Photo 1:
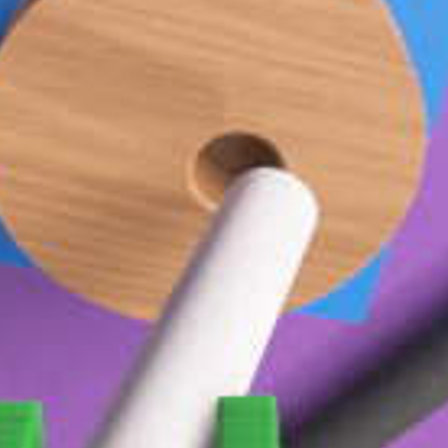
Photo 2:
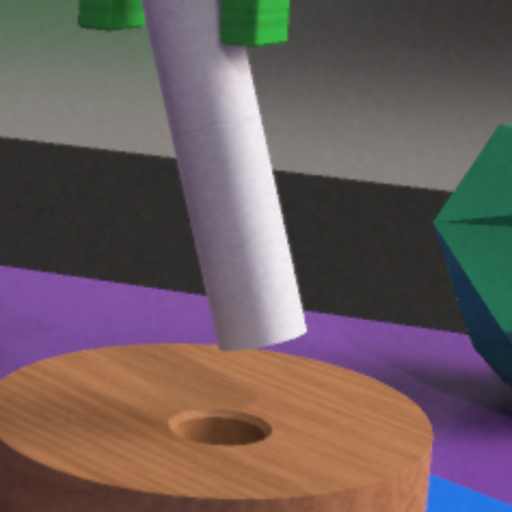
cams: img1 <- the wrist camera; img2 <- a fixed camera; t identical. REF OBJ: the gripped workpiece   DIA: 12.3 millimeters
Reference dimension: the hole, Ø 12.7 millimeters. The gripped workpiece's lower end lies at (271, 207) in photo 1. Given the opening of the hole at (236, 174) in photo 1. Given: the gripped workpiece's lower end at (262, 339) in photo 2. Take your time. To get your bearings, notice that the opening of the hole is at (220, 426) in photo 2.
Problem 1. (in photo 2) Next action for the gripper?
Swing the gripped workpiece's tail end 16° to the right and 8° toward the viewer, pivoting on its leading end. Move the gripped workpiece 5 mm to the left. Then push it straight in.
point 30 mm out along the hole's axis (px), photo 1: (242, 304)
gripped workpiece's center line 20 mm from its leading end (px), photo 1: (227, 299)
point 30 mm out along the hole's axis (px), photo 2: (233, 217)
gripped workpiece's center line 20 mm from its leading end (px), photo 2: (231, 197)
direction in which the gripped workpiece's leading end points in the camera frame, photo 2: [0.22, 0.97, 0.09]
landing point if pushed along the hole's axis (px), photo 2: (256, 428)
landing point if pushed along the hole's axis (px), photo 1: (266, 158)
